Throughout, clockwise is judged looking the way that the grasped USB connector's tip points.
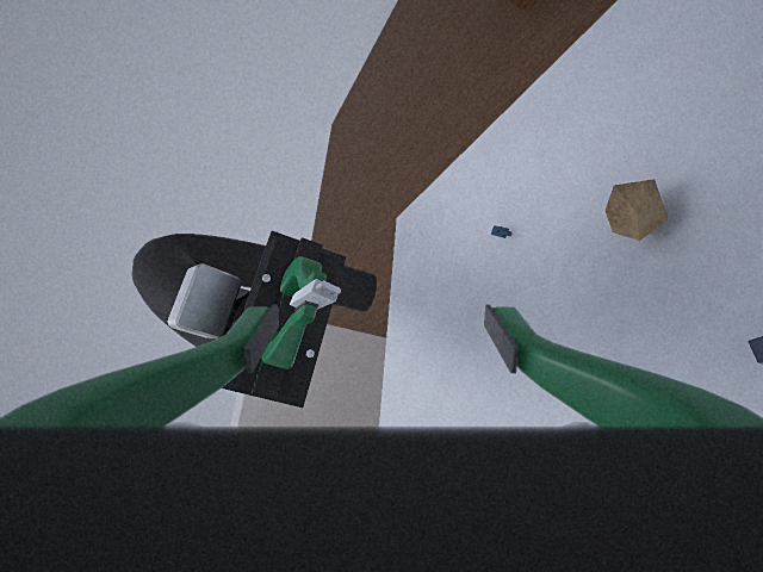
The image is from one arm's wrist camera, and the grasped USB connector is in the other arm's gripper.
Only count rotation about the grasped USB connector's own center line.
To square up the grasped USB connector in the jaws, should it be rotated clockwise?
yes
